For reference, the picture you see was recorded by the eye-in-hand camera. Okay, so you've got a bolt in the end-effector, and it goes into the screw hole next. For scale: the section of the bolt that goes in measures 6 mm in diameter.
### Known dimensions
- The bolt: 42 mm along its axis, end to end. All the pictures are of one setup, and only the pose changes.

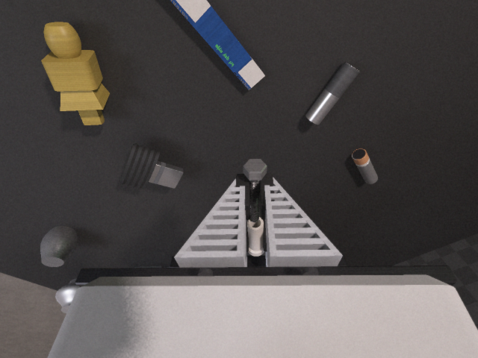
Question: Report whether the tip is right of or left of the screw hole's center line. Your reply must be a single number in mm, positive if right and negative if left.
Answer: -1
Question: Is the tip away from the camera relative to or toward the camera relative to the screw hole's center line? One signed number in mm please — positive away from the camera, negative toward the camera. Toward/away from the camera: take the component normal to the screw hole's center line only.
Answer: -3
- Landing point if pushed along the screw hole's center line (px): (254, 227)
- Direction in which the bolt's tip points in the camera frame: [0.03, 0.69, 0.73]

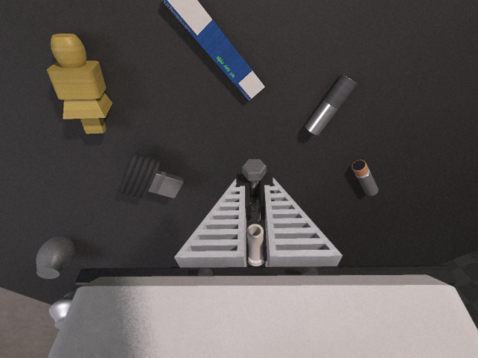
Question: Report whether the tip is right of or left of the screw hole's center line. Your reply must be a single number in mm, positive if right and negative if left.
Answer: 1
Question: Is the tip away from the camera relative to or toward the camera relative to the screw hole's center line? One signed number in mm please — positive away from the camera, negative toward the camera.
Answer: 1
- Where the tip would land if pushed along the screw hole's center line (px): (255, 229)
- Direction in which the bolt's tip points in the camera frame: [0.06, 0.67, 0.74]

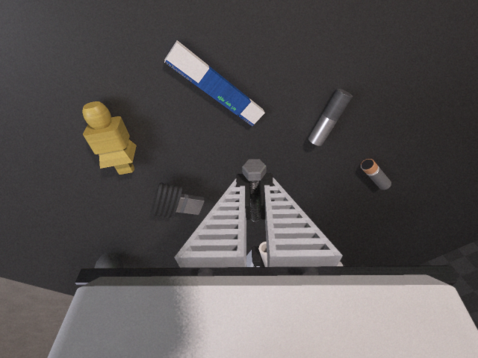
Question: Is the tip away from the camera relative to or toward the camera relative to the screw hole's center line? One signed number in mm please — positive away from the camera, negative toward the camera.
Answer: -3
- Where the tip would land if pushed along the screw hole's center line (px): (266, 252)
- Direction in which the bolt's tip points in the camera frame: [0.06, 0.67, 0.74]
